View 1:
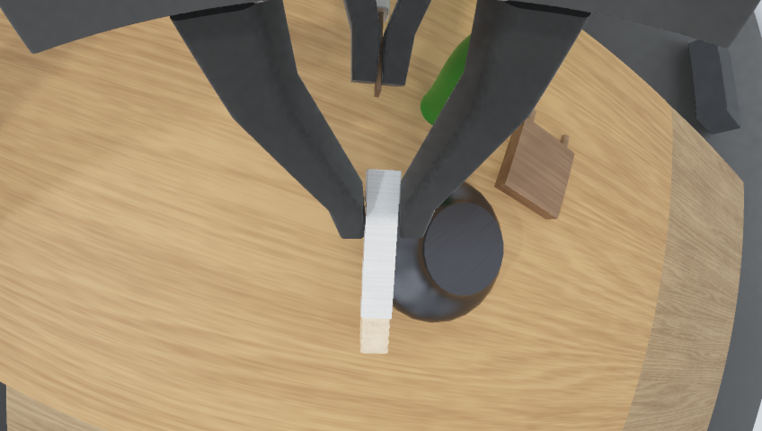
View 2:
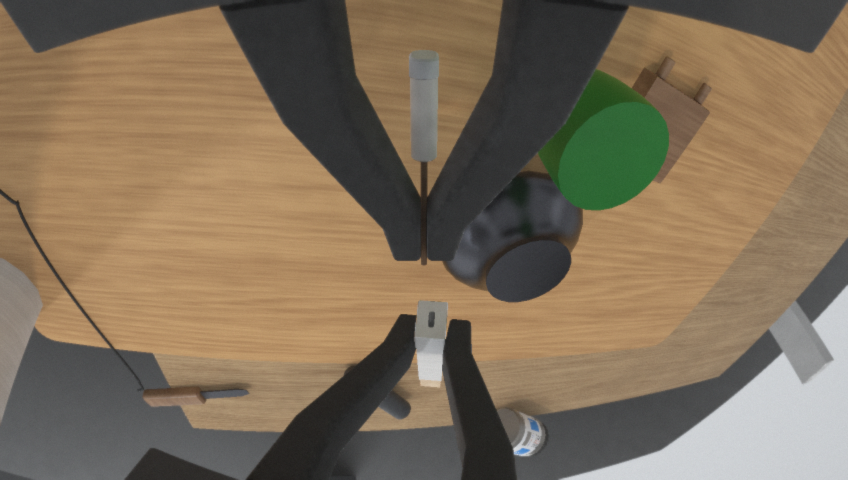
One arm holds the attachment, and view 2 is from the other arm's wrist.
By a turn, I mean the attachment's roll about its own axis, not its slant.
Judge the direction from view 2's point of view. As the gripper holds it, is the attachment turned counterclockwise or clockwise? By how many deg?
counterclockwise, 3 degrees

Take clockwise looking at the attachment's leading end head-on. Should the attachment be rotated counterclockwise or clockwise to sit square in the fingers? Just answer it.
clockwise
